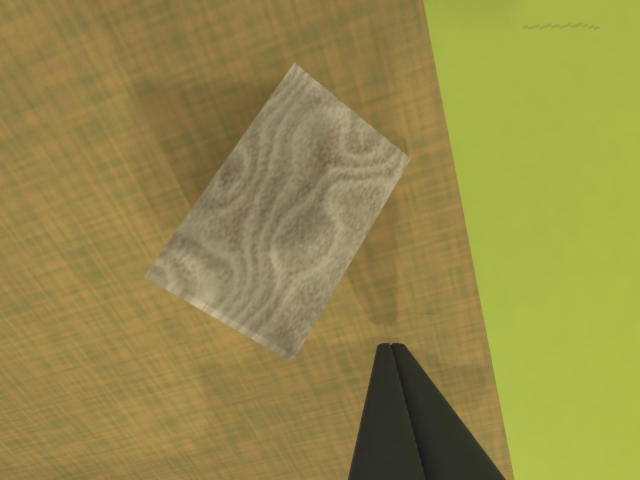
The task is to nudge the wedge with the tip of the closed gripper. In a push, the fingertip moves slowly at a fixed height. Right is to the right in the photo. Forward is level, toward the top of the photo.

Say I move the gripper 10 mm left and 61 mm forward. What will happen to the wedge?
It slides, and turns counterclockwise by about 25° (seen from above).
